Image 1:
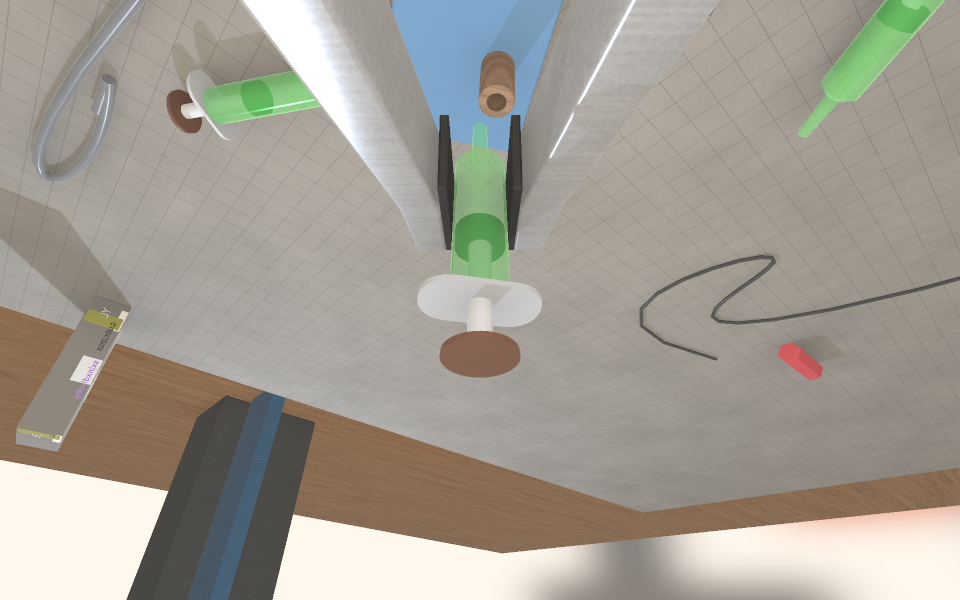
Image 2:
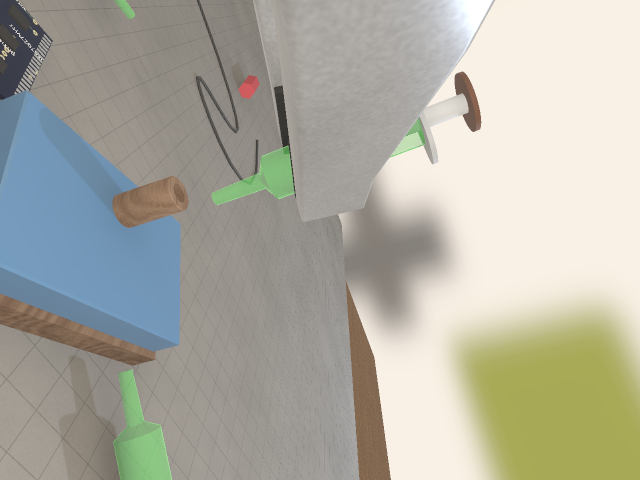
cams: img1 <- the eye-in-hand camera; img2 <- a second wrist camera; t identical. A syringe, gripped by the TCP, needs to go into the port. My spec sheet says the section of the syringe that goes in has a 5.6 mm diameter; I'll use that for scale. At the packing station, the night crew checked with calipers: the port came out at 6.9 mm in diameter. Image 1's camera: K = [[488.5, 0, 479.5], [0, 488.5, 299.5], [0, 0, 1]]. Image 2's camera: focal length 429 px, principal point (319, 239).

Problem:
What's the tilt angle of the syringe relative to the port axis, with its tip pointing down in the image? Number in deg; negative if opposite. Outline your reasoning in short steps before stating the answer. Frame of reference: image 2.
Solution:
Tip at (214, 198)
50 mm back along its center line: (353, 145)
If it were straight, that would be at (355, 153)
The difference has a component of 8.4 px up in the image
At about 3.17 px/mm, that's 8.4 / 3.17 = 2.6 mm
Its tail end leans asin(2.6 / 50) = 3° that way, so its tip points down in the image
=> 3

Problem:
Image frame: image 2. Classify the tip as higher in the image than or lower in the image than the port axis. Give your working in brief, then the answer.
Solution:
Tip at (214, 198), port at (179, 193)
Gap along the axis ≈ 11.7 mm
Pushed straight in, it lands at (184, 208)
Its miss has a component of 16.5 px down in the image
Scale that way ≈ 2.95 px/mm
Offset = 16.5 / 2.95 = 5.6 mm
=> Lower

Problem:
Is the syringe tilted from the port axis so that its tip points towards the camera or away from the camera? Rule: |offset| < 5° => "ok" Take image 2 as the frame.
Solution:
ok
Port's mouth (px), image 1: (496, 102)
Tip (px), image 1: (479, 128)
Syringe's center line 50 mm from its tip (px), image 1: (479, 237)
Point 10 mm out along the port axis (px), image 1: (495, 120)
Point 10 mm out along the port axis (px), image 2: (205, 184)
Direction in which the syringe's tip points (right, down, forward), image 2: [-0.93, 0.32, 0.19]
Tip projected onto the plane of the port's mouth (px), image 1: (481, 107)

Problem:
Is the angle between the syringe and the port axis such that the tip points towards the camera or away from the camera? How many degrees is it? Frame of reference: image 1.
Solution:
Away, 2°

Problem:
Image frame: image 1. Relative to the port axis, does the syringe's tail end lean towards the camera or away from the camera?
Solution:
Towards
